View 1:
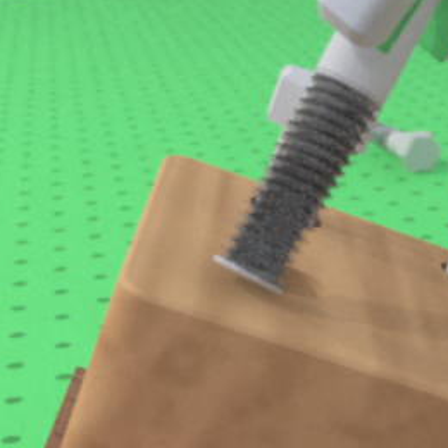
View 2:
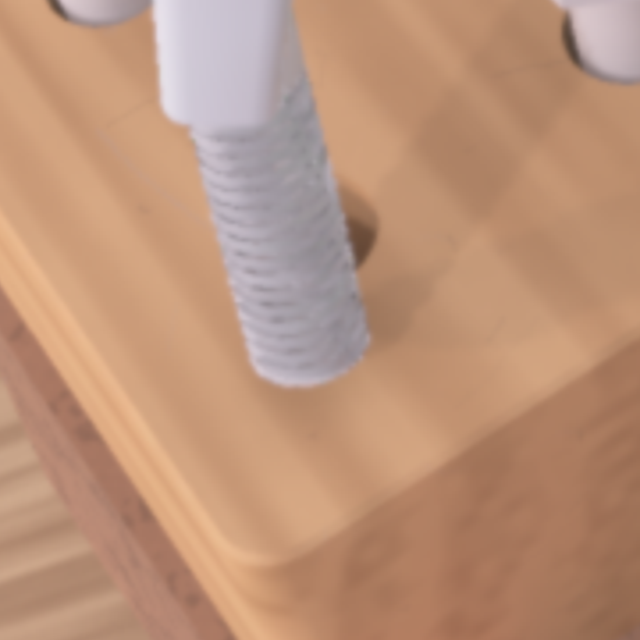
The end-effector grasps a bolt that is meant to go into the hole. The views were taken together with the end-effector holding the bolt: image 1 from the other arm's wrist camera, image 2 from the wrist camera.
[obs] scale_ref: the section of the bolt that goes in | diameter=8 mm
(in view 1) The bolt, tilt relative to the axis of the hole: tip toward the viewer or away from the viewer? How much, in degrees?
16.2° toward
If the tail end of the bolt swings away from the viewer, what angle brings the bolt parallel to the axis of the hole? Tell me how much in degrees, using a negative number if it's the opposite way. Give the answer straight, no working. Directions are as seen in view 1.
-16.2
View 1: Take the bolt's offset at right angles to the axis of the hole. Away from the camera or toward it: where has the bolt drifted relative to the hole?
Toward it
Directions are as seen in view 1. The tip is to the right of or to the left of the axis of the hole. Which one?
left
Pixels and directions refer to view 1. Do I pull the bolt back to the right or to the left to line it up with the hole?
right
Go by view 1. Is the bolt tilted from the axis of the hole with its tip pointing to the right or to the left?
left
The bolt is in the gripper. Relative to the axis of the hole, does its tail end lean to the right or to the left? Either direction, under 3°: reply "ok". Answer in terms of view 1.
right
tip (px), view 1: x=246, y=277
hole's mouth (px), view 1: x=286, y=278
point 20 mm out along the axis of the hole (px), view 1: x=351, y=105
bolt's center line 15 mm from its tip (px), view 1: x=317, y=146
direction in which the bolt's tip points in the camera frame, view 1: [-0.47, 0.88, -0.03]
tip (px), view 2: x=310, y=348
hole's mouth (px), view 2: x=306, y=231
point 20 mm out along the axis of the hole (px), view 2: x=240, y=53
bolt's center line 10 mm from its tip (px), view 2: x=280, y=226
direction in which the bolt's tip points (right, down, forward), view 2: [0.22, 0.82, 0.52]
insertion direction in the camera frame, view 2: [0.24, 0.61, 0.75]
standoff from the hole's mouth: 1 mm
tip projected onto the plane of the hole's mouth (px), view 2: x=314, y=358
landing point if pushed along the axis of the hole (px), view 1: x=242, y=288
